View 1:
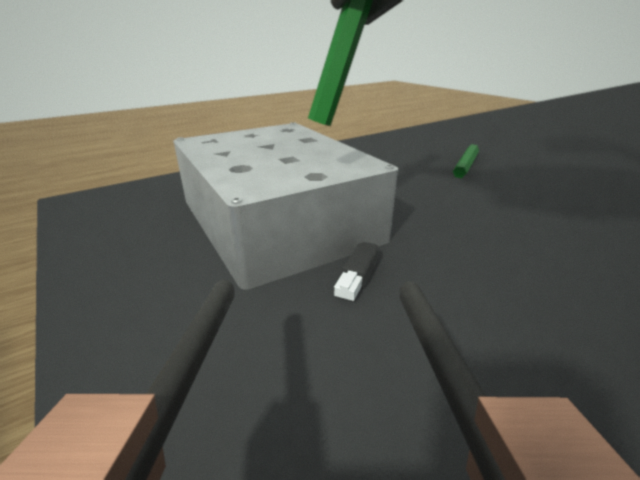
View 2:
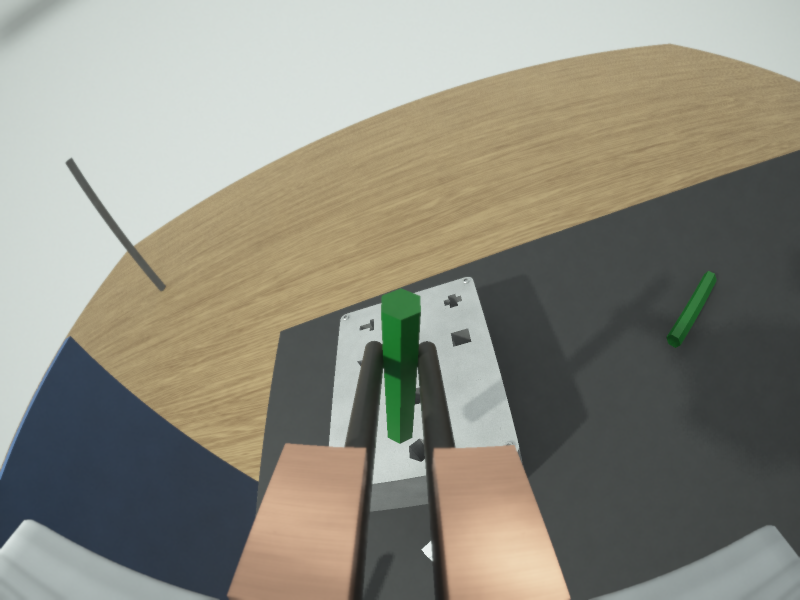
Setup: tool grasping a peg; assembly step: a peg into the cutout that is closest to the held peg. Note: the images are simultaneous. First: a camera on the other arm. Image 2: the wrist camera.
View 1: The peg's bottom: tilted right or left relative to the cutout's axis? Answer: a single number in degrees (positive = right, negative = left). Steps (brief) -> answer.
Bottom at [319, 122]
50 mm back along its center line: [350, 26]
If it were straight, that would be at [318, 19]
The difference has a component of 32.0 px right
At about 1.97 px/mm, that's 32.0 / 1.97 = 16.2 mm
Its back end leans asin(16.2 / 50) = 19° that way, so its bottom points left
Answer: -19

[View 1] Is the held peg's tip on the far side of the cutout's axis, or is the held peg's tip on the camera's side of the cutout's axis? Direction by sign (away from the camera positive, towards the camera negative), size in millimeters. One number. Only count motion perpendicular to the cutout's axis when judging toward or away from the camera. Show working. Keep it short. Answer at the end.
View 1: bottom at [319, 122], cutout at [315, 176]
View 2: bottom at [400, 431], cutout at [420, 450]
Let g be the gap along the axis, d the offset away from view 1's camera, and s the offset to the right in view 1
s ≈ 2.1 mm
In view 1 it looks 30.4 mm out along the axis: 0.94 g + 0.35 d = 30.4
In view 2 it looks -2.0 mm across the axis (right is positive): 0.87 d + 0.5 s = -2.0
Solving: g = 33.6 mm, d = -3.5 mm
Answer: -3.5

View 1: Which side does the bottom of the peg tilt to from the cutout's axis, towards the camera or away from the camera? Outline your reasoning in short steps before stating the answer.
If it were straight, the peg would be seen about 77° from end-on
It's seen about 86° from end-on
Its back end leans 86 - 77 = 9° away from the camera, so its bottom points towards the camera
Answer: Towards

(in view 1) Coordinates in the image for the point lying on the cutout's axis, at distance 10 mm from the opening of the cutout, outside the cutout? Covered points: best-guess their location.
[315, 161]

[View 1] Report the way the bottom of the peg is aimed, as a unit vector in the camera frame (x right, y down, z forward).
[-0.32, 0.88, 0.36]

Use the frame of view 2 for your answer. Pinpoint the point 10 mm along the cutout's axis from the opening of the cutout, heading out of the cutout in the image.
[414, 443]

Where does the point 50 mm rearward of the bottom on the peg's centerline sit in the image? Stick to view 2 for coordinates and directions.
[400, 374]

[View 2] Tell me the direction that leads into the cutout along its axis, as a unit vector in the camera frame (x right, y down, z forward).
[0.35, 0.70, 0.63]

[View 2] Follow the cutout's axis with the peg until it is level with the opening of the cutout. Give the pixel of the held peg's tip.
[420, 456]

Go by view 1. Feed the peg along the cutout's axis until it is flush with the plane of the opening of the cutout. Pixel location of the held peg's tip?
[319, 178]
